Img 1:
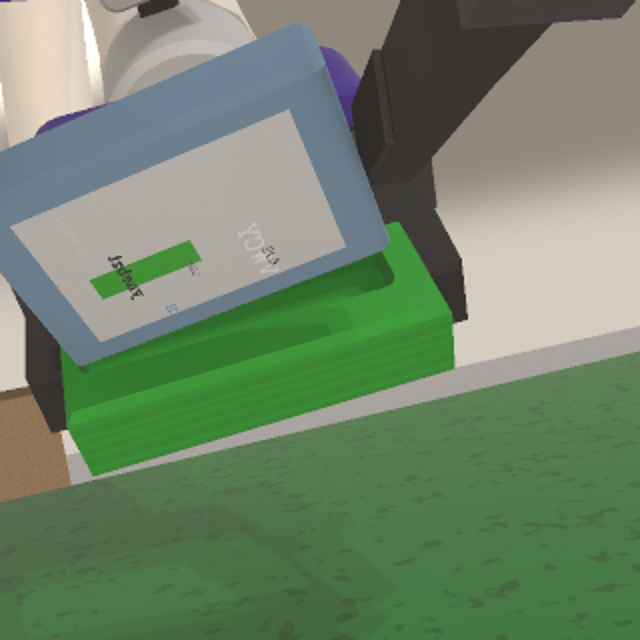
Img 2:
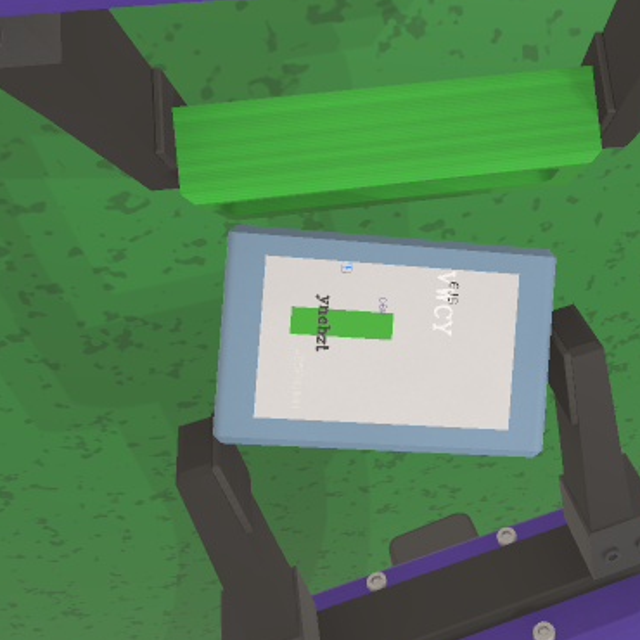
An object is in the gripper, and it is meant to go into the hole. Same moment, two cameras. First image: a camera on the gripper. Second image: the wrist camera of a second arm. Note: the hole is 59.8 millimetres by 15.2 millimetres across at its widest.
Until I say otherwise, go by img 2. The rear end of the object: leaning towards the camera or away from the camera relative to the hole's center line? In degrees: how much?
2° away

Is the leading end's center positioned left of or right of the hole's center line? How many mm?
0.1 mm right

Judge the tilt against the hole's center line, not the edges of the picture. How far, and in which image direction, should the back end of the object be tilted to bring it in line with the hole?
11° to the right

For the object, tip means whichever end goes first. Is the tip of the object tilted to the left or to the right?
The tip is tilted to the right.

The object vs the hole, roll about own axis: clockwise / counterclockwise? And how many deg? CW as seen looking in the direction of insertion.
5° clockwise

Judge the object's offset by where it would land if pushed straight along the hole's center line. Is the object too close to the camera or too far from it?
Too far
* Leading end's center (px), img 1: (226, 287)
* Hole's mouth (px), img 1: (231, 303)
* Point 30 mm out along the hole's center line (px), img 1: (193, 169)
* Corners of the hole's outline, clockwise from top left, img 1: (74, 322), (373, 234), (398, 283), (79, 377)
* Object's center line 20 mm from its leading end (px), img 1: (179, 205)
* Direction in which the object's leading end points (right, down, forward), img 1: [0.36, 0.62, 0.70]
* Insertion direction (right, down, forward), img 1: [0.19, 0.70, 0.69]
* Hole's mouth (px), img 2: (390, 192)
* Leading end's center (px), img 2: (396, 238)
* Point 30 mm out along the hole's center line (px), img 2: (408, 359)
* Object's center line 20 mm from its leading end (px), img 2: (388, 346)
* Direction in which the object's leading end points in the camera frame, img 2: [0.07, -1.00, 0.01]
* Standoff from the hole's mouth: 8.0 mm
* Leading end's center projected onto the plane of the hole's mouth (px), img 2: (391, 196)
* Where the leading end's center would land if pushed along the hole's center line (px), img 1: (236, 320)

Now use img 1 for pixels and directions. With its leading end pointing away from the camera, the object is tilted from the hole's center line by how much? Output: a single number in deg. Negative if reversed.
1

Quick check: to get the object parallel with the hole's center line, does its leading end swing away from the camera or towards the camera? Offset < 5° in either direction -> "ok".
ok
